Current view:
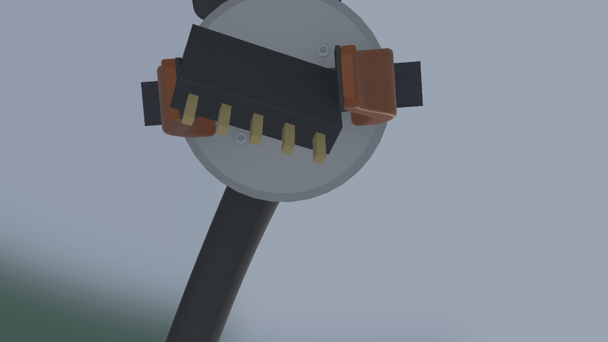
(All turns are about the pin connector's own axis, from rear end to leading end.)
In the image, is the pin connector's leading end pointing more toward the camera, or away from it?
toward
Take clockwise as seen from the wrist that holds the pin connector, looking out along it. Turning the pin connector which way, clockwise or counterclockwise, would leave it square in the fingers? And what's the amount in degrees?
clockwise, 25.3 degrees
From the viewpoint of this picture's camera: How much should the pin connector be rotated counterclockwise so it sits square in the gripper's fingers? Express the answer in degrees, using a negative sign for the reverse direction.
25.3
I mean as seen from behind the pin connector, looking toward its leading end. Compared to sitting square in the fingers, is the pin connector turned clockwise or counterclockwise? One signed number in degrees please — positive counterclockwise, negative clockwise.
25.3
